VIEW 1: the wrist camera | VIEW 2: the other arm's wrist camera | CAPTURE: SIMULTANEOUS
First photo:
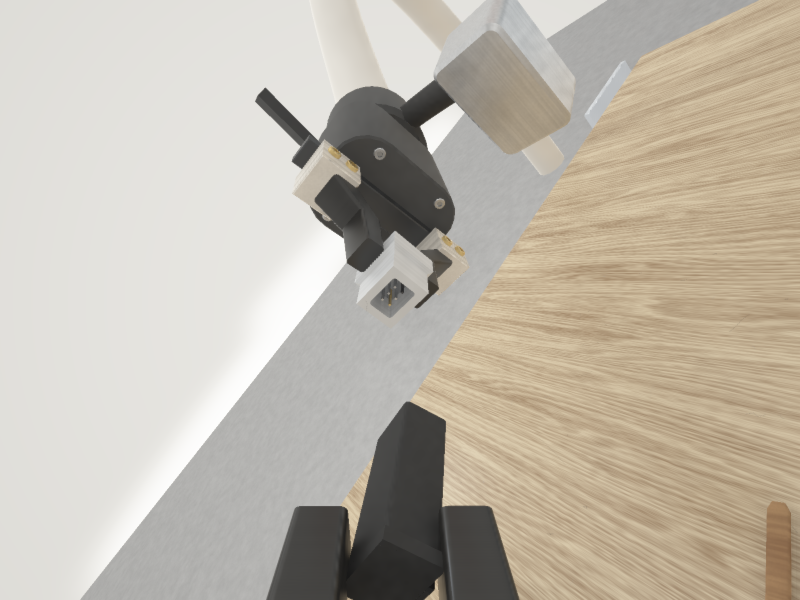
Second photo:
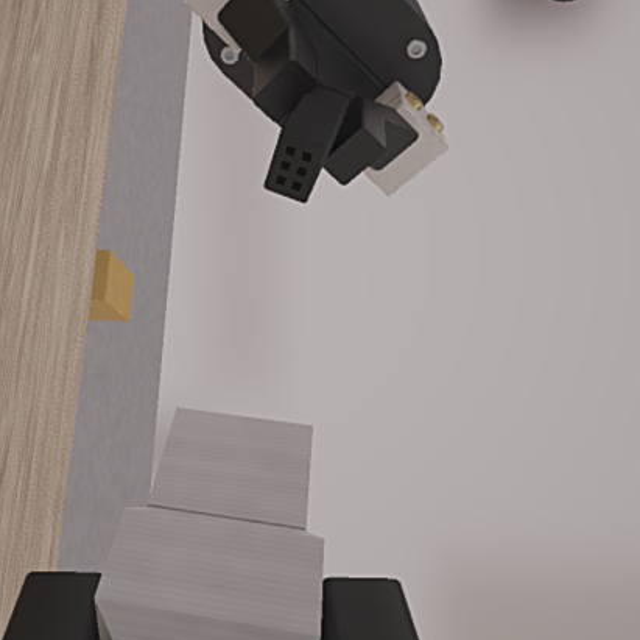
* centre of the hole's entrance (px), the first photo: [392, 298]
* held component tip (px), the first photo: [411, 430]
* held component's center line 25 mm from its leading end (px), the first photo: [392, 560]
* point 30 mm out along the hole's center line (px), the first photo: [388, 359]
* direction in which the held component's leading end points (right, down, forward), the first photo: [0.13, -0.43, 0.89]
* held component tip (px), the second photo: [293, 168]
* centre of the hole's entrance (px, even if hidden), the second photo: [241, 474]
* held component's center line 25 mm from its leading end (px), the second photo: [319, 119]
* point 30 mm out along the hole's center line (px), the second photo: [269, 311]
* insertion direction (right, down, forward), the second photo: [-0.16, 0.53, -0.83]
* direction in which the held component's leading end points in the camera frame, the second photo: [-0.30, 0.51, -0.81]
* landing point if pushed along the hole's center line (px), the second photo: [250, 414]
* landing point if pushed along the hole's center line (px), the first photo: [410, 277]

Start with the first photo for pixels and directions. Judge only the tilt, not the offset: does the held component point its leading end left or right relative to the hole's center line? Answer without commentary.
right

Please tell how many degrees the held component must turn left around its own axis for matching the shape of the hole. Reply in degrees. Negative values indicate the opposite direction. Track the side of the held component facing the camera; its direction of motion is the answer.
-13

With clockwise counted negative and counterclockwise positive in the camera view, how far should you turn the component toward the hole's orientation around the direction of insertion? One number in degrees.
-13°

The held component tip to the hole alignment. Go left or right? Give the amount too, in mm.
left, 5 mm

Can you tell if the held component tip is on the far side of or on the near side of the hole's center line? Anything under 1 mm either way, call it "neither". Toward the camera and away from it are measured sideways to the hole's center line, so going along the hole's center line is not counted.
near side

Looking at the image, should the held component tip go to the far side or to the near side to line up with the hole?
far side

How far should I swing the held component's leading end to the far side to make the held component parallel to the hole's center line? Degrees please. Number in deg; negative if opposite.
-5

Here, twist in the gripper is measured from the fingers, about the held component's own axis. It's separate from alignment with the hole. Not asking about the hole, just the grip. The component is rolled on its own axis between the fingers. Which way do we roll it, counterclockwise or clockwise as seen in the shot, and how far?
Counterclockwise, 28°

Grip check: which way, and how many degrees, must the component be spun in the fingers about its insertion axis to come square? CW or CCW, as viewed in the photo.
CCW 28°

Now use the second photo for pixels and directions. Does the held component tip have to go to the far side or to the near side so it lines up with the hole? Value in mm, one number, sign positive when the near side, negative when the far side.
-9

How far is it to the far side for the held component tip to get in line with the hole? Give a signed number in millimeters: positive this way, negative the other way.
9
